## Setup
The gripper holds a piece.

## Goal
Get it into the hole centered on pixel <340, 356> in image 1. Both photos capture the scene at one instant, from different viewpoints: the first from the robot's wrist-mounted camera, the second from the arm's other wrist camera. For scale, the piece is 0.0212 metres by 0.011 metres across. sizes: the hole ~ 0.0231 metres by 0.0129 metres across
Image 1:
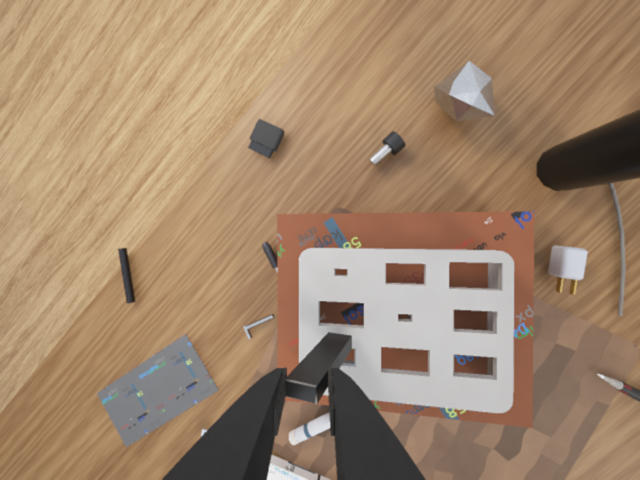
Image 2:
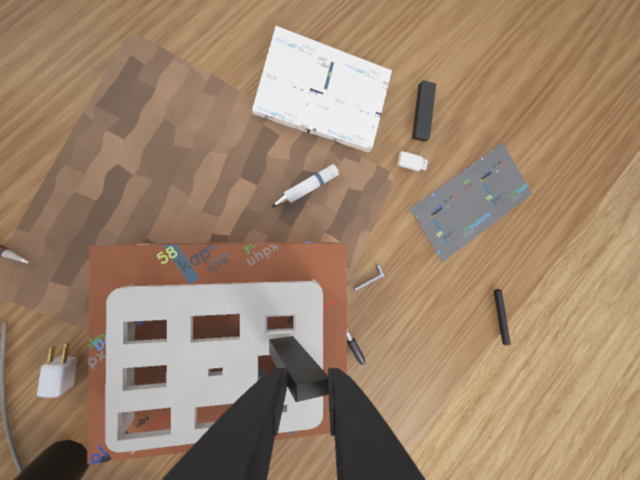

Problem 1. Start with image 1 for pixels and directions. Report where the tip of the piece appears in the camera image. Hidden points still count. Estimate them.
(340, 339)
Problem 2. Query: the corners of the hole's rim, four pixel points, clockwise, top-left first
(327, 348), (354, 349), (354, 364), (327, 362)
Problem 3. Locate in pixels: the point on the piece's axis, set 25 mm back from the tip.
(330, 352)
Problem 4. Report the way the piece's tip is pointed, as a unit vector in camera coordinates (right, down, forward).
[0.37, -0.03, 0.93]
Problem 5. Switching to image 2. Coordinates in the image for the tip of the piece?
(280, 343)
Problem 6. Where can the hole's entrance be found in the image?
(280, 324)
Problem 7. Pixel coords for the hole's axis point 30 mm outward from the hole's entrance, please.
(282, 336)
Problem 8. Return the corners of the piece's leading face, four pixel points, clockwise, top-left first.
(269, 339), (292, 336), (292, 347), (269, 351)
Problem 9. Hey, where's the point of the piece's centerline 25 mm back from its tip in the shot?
(288, 354)
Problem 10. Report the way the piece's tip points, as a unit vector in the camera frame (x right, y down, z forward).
[-0.37, 0.03, 0.93]
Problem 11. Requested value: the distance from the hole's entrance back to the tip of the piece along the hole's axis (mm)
3.1
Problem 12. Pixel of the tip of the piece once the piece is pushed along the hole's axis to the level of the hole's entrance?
(280, 342)
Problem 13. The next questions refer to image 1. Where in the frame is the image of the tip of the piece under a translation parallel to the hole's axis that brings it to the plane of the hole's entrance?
(340, 338)
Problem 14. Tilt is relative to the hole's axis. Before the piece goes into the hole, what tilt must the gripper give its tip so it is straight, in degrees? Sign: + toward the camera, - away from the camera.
-4°
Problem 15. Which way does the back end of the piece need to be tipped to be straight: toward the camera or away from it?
The back end needs to be tipped toward the camera.
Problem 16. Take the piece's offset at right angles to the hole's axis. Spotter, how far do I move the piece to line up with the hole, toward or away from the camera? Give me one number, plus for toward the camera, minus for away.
-15.2 mm
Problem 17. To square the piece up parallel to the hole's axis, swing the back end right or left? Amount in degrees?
11 deg right
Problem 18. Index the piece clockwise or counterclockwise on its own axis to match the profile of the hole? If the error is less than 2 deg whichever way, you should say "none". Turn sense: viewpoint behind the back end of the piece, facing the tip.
none
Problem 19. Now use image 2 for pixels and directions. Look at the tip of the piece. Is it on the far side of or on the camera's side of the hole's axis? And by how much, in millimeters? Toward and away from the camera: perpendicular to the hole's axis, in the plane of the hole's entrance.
15.6 mm to the far side
